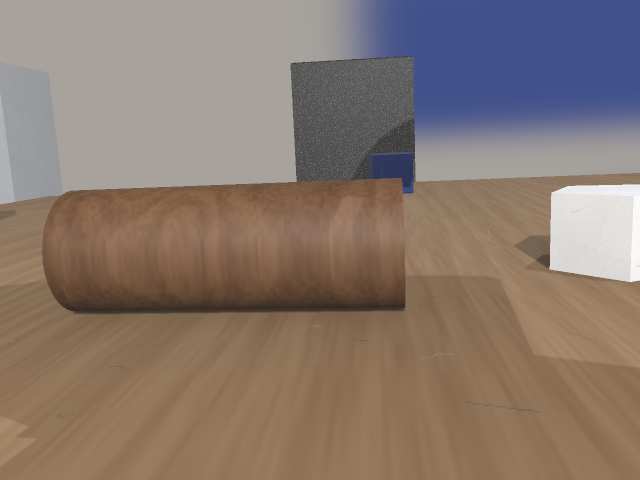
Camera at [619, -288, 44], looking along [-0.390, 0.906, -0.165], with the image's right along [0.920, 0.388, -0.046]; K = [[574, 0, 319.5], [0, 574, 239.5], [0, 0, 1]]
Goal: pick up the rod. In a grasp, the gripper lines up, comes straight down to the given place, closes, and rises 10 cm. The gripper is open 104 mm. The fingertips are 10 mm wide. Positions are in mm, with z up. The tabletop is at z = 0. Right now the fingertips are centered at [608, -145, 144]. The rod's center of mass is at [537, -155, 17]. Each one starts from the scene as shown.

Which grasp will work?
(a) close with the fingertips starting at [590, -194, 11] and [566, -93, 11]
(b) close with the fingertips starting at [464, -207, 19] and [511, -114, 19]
(a)

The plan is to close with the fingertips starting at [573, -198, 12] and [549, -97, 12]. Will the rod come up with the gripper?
Yes.

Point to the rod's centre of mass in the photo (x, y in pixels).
[235, 247]
